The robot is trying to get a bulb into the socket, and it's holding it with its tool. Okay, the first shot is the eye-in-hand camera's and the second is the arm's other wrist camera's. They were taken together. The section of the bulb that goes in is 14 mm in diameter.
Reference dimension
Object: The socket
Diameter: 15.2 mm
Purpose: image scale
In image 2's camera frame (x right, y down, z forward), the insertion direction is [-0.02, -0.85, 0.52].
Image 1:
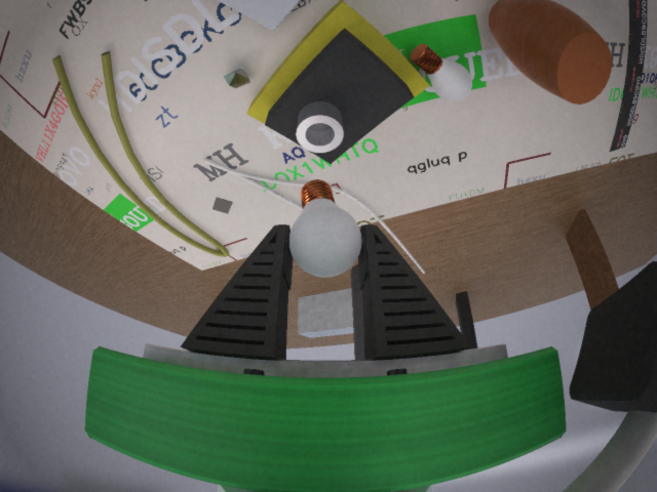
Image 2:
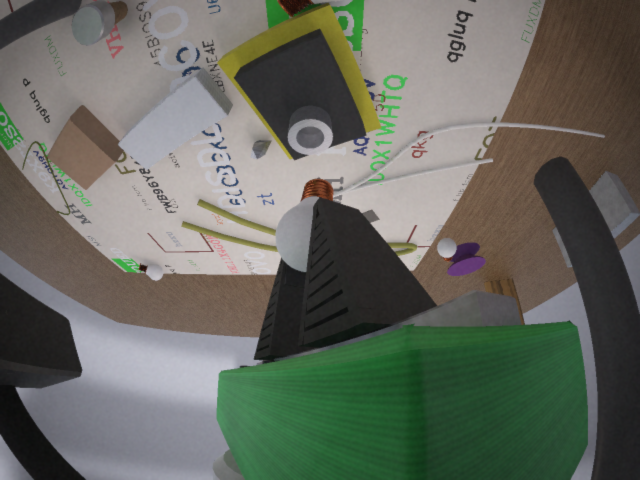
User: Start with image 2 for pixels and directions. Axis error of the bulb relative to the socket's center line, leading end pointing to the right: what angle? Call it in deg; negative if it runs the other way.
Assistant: 7

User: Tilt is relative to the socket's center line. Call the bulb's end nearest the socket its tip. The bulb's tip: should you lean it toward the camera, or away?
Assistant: toward

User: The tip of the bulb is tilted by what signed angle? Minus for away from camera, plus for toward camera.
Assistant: -11°

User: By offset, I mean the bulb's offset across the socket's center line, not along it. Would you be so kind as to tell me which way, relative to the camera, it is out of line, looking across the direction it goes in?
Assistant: Away from the camera
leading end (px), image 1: (316, 191)
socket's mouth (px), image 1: (319, 134)
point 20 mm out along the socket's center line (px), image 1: (319, 159)
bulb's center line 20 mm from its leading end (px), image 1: (321, 222)
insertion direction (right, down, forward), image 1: [-0.01, -0.86, 0.51]
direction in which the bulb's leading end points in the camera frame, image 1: [-0.14, -0.74, 0.66]
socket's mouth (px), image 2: (310, 137)
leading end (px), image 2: (318, 190)
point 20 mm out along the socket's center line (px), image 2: (310, 161)
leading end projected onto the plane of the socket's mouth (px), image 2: (317, 143)
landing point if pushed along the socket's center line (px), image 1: (316, 142)
